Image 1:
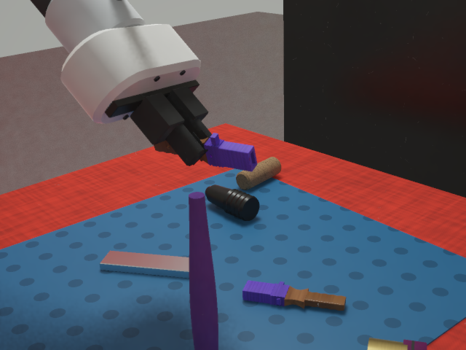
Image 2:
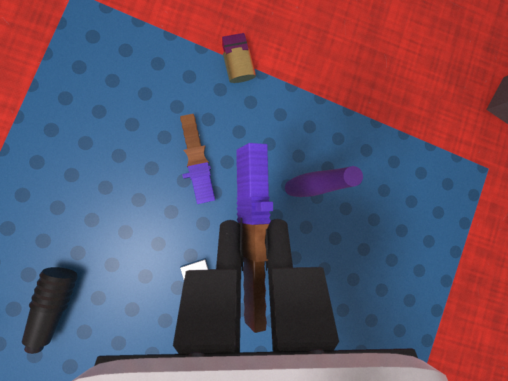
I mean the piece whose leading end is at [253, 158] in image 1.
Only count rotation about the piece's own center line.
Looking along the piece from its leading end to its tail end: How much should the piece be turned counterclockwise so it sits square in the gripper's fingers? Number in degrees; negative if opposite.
-23
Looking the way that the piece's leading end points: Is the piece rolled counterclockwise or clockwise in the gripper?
Clockwise
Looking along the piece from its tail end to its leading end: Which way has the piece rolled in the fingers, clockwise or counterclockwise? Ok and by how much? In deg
23° clockwise
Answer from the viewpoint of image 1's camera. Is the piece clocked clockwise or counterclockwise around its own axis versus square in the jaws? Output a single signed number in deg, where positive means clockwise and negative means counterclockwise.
-23
